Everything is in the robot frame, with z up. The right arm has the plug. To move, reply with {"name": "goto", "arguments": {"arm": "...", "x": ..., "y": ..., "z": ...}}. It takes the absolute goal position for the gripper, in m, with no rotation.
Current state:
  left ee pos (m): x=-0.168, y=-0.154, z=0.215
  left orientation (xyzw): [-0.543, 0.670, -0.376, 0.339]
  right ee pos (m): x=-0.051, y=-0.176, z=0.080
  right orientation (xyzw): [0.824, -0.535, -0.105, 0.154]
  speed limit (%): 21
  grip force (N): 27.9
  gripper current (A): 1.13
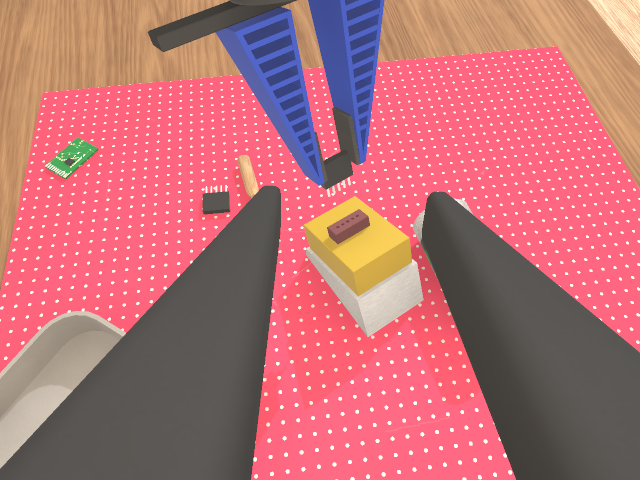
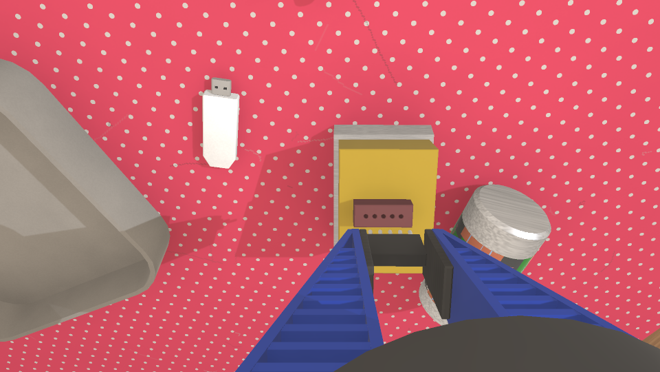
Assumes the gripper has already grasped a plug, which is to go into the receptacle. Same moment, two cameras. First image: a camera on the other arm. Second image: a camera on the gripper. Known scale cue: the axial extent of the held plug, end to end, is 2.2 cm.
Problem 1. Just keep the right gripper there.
{"name": "goto", "arguments": {"arm": "right", "x": -0.051, "y": -0.176, "z": 0.080}}
